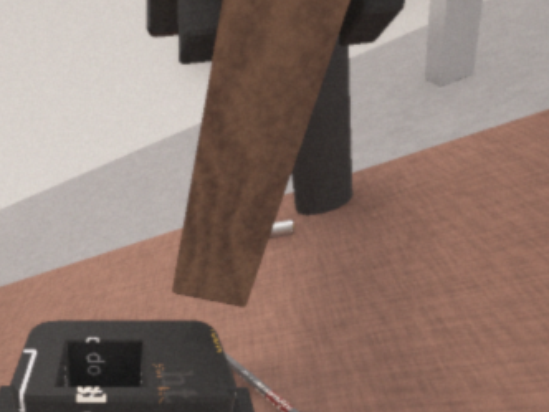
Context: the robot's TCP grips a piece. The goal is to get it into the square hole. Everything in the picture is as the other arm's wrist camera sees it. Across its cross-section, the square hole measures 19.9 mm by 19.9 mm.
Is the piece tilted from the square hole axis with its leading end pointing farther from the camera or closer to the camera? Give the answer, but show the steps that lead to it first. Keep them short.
If it were straight, the piece would be seen about 67° from end-on
It's seen about 60° from end-on
Its tail end leans 67 - 60 = 7° closer to the camera, so its leading end points farther from the camera
So: farther
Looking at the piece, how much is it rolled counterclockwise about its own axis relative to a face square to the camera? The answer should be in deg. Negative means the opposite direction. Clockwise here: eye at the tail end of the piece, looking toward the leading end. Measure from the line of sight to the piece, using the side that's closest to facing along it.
-1
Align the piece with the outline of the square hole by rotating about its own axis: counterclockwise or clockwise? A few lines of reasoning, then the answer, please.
Across its leading end, its midline runs from x=182, y=278 to x=243, y=290
Matched to the square hole, that would run from x=182, y=283 to x=242, y=285
So it's rolled about 17° clockwise
So: counterclockwise
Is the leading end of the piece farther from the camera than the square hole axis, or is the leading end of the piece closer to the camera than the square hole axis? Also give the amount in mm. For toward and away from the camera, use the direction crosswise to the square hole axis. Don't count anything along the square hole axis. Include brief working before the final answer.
Leading end at x=212, y=284, square hole at x=102, y=361
Gap along the axis ≈ 12.6 mm
Pushed straight in, it lands at x=205, y=328
Its miss has a component of 37.9 px farther from the camera
Scale that way ≈ 2.03 px/mm
Offset = 37.9 / 2.03 = 18.7 mm
So: farther, 18.7 mm
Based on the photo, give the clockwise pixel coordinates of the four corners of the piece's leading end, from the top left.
x=187, y=264, x=245, y=275, x=240, y=306, x=176, y=294
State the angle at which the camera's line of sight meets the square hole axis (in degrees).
56°
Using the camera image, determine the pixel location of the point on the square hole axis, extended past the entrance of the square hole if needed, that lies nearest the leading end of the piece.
x=101, y=314
